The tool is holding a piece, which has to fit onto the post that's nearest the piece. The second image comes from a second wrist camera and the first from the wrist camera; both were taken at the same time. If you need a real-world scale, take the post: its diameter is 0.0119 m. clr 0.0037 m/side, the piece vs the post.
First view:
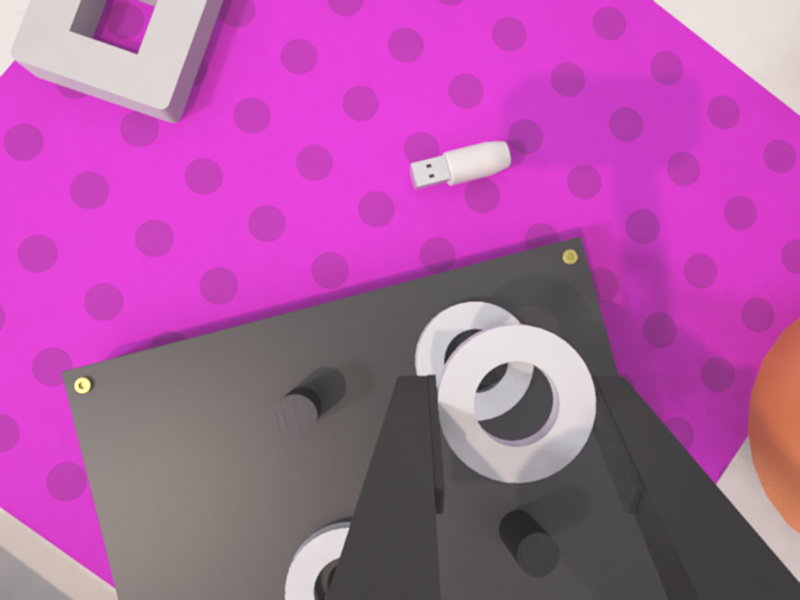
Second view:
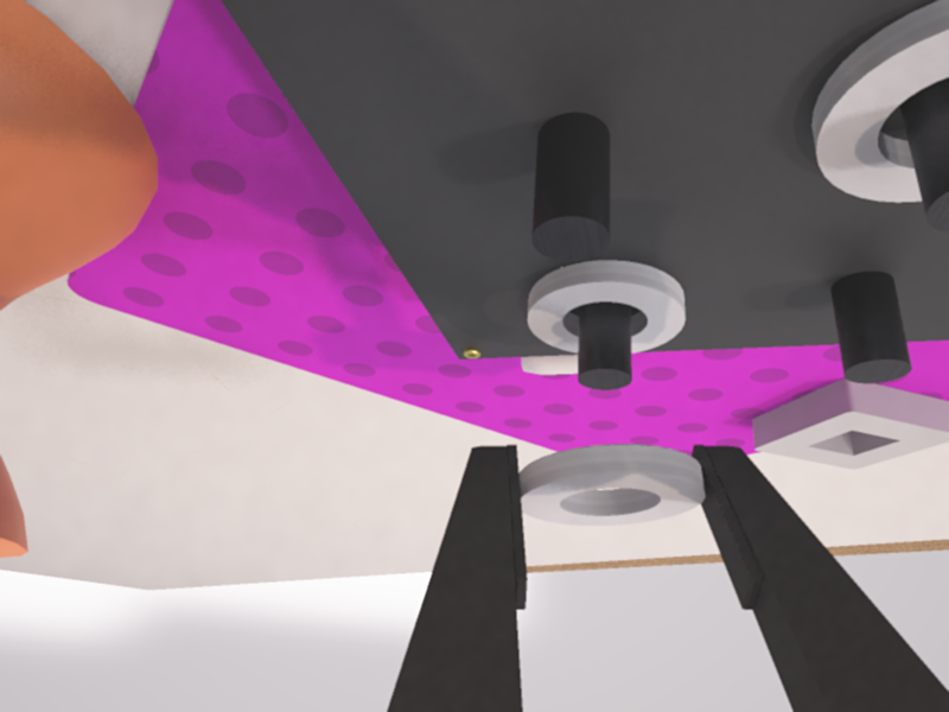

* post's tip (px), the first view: (486,363)
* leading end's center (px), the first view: (512,399)
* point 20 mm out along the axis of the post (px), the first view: (505,368)
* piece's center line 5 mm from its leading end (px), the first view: (516,403)
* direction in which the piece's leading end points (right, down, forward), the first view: [0.00, -0.01, 1.00]
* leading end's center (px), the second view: (607,475)
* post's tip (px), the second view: (604,379)
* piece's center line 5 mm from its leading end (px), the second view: (609,500)
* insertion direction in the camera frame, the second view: [0.08, -0.91, 0.42]
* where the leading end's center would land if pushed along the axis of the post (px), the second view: (607,366)
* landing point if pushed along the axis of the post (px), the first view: (489,389)

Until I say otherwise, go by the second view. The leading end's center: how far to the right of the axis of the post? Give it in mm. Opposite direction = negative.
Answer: 0.6

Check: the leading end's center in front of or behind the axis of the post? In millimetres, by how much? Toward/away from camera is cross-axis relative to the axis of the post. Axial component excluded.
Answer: 7.0 mm in front

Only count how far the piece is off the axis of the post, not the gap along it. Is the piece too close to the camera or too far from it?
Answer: Too close

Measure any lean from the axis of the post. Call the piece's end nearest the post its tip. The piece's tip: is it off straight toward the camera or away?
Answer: Away, by 2°.

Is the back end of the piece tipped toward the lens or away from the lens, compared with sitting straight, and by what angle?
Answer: Toward the lens, 2°

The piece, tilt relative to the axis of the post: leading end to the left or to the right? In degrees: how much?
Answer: 5° left

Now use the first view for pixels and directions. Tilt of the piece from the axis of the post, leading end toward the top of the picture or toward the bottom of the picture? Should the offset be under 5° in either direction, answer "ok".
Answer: ok

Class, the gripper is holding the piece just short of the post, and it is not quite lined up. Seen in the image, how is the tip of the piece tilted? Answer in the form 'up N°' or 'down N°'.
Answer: up 3°

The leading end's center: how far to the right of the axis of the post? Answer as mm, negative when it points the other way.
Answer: 0.6

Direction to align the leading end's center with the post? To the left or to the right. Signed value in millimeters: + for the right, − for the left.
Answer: -0.6
